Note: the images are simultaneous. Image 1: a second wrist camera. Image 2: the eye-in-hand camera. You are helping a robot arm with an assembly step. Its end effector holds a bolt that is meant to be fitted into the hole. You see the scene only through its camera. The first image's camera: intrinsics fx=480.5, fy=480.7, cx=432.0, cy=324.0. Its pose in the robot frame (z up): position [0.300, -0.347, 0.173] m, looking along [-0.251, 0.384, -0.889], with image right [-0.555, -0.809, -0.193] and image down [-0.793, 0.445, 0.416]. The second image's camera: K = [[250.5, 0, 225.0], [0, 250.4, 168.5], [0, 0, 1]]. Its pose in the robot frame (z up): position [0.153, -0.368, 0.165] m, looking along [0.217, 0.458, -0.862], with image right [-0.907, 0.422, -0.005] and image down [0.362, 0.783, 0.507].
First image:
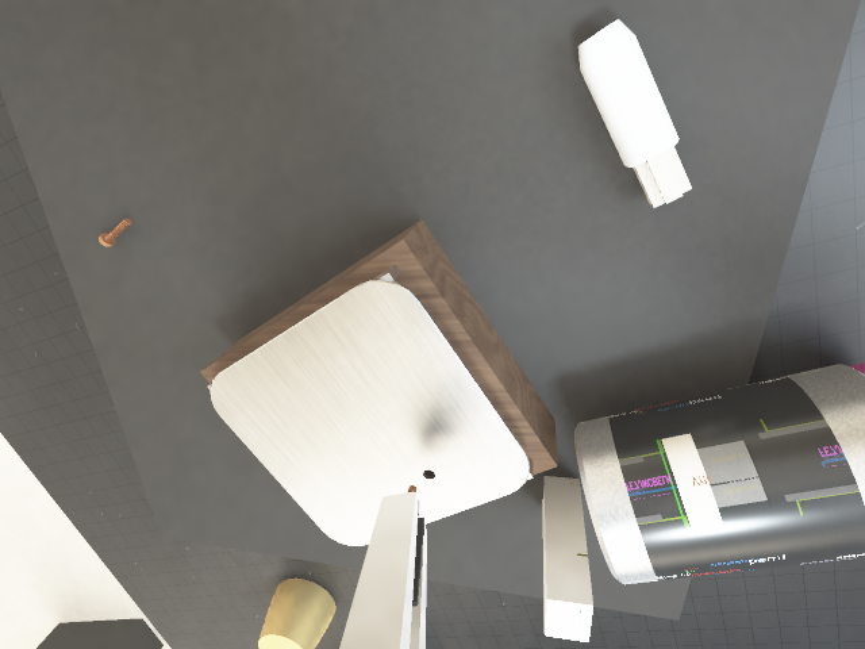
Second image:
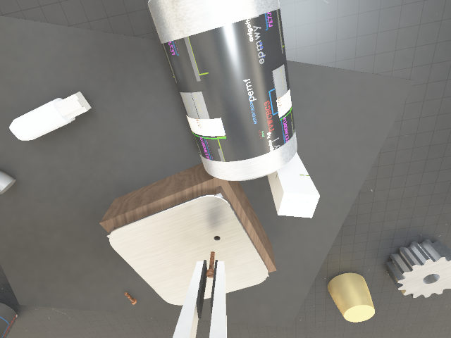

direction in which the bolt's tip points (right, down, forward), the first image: [0.21, -0.39, 0.90]
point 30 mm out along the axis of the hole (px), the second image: [215, 276]
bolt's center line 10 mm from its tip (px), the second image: [211, 265]
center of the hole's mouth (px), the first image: [429, 474]
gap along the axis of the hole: 10 mm
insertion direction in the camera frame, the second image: [0.00, -0.51, 0.86]
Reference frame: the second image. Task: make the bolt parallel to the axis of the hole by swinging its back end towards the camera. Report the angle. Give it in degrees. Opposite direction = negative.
0.6
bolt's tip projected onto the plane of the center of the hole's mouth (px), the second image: [213, 241]
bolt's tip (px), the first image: [413, 488]
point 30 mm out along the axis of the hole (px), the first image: [409, 541]
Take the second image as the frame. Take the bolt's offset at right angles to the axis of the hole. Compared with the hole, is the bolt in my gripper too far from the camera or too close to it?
It's too far from the camera.
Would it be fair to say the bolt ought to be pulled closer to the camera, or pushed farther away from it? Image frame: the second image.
pulled
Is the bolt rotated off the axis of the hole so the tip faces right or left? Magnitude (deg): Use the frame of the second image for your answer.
1.7° right
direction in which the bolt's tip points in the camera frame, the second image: [0.03, -0.51, 0.86]
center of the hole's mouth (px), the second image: [217, 238]
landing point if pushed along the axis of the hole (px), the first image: [419, 469]
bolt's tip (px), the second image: [212, 252]
